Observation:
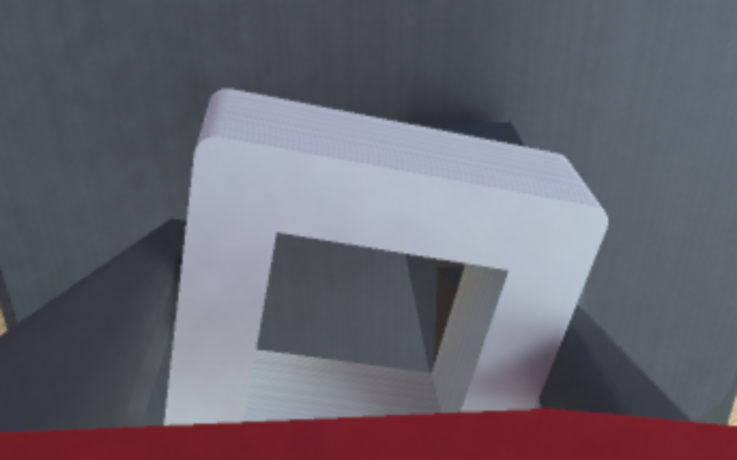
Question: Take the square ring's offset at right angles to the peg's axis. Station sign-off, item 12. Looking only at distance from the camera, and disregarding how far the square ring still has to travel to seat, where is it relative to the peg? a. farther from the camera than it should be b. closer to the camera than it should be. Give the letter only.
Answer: b
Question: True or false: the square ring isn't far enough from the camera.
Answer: True
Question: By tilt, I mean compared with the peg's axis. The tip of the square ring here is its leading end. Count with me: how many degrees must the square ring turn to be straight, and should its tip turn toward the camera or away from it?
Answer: 2 degrees, toward the camera.
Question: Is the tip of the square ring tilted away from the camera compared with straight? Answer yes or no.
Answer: yes
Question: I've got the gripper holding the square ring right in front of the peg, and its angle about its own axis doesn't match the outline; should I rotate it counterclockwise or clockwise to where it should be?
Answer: Rotate it 13° counterclockwise.
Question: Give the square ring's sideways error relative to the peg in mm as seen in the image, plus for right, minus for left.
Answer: -15 mm
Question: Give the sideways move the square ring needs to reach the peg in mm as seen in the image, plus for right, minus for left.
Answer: +15 mm
